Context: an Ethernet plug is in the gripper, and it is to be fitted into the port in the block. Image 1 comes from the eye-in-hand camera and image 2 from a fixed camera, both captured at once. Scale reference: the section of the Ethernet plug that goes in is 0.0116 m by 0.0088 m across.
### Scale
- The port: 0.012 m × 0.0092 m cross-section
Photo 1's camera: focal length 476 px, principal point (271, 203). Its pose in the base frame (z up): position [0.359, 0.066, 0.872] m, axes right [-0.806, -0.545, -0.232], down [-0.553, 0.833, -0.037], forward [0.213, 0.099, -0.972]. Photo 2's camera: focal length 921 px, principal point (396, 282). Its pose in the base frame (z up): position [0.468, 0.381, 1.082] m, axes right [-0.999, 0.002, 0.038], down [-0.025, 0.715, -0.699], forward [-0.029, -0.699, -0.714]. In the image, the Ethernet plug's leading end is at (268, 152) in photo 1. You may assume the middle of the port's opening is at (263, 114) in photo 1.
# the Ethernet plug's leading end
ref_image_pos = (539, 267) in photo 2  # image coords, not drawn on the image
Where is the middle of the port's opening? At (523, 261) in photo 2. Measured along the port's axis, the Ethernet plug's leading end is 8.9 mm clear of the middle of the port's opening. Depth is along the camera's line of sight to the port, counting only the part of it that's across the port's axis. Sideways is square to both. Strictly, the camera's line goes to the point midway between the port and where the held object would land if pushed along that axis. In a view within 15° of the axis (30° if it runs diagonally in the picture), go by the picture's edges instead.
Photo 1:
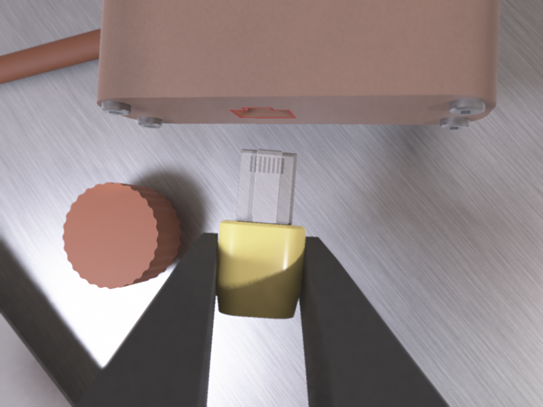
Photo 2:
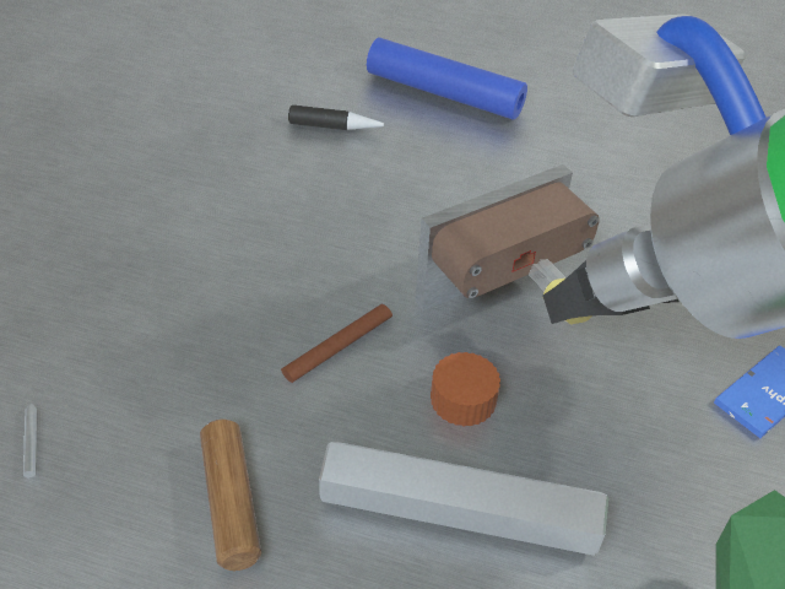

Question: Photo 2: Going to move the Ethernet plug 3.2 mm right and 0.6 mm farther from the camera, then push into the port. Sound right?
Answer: No. That move goes the wrong way. Turn the Ethernet plug 17 degrees counterclockwise, as seen from its rear end. Move the Ethernet plug 3.2 mm left and 0.6 mm farther from the camera. Then push it straight in.
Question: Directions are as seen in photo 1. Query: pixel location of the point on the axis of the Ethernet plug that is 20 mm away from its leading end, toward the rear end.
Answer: (261, 246)
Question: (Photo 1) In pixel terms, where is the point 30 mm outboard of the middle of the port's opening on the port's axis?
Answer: (256, 250)
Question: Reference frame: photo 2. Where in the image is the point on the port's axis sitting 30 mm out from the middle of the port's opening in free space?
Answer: (562, 301)
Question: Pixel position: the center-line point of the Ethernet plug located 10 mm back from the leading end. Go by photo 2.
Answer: (551, 281)
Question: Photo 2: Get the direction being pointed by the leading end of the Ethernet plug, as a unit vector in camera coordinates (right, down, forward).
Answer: [-0.49, -0.63, 0.60]
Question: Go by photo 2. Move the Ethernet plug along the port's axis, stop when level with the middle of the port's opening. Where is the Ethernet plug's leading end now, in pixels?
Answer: (528, 256)
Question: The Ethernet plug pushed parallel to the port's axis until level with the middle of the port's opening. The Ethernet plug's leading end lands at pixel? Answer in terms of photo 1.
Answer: (270, 111)
